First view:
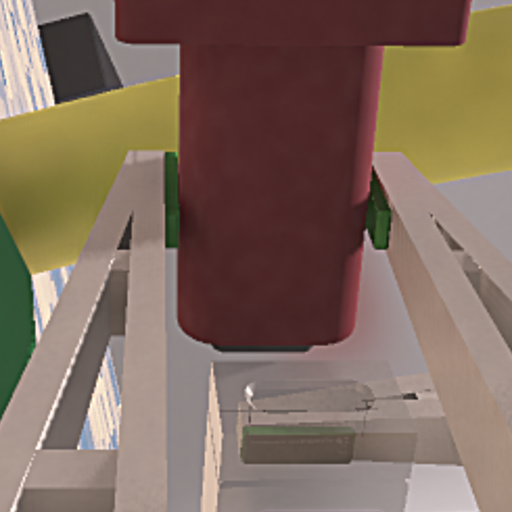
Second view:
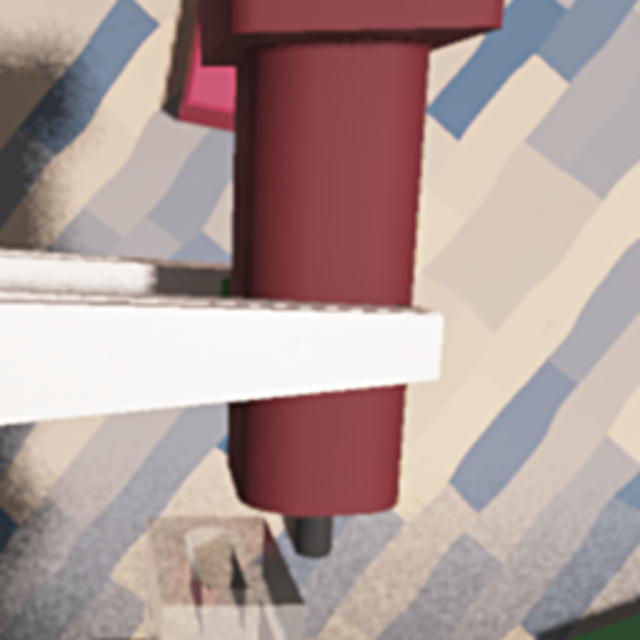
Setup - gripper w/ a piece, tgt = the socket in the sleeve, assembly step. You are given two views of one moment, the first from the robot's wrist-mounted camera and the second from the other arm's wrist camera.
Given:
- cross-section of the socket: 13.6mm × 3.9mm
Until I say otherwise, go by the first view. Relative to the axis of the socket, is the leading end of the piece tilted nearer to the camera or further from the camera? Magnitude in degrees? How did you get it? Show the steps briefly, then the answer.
Leading end at [261, 343]
30 mm back along its center line: [274, 125]
If it were straight, that would be at [282, 123]
The difference has a component of 2.6 px nearer to the camera
At about 3.68 px/mm, that's 2.6 / 3.68 = 0.7 mm
Its rear end leans asin(0.7 / 30) = 1° that way, so its leading end points further from the camera
=> further, 1°
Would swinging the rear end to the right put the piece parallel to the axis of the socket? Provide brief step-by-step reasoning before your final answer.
Leading end at [261, 343]
30 mm back along its center line: [274, 125]
If it were straight, that would be at [282, 123]
The difference has a component of 7.1 px to the left
At about 9.02 px/mm, that's 7.1 / 9.02 = 0.8 mm
Its rear end leans asin(0.8 / 30) = 2° that way, so its leading end points to the right
=> yes
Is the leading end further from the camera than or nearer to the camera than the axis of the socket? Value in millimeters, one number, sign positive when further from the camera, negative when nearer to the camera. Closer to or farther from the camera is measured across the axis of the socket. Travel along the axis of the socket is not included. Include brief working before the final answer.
The first view: leading end at [261, 343], socket at [310, 395]
The second view: leading end at [304, 535], socket at [218, 556]
Let g be the gap along the axis, d the offset away from the first view's camera, and s the offset to the right in the first view
s ≈ -6.3 mm
In the first view it looks 4.9 mm out along the axis: 0.77 g + 0.64 d + 0.02 s = 4.9
In the second view it looks 8.1 mm across the axis (right is positive): 0.99 d - 0.1 s = 8.1
Solving: g = 0.3 mm, d = 7.5 mm
=> 7.5
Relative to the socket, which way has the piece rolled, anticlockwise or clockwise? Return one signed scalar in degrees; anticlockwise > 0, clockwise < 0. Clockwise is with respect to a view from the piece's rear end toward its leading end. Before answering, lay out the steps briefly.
Across its leading end, its midline runs from [212, 343] to [311, 344]
Matched to the socket, that would run from [212, 345] to [310, 342]
So it's rolled about 3° clockwise
=> -3
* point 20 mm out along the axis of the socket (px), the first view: [327, 245]
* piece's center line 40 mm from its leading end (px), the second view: [324, 92]
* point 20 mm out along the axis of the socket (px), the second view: [227, 341]
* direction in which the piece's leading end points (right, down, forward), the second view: [0.02, 0.96, 0.30]
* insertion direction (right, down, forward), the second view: [0.00, 0.95, 0.32]
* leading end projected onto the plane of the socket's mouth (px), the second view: [304, 539]
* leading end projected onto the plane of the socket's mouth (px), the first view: [261, 346]
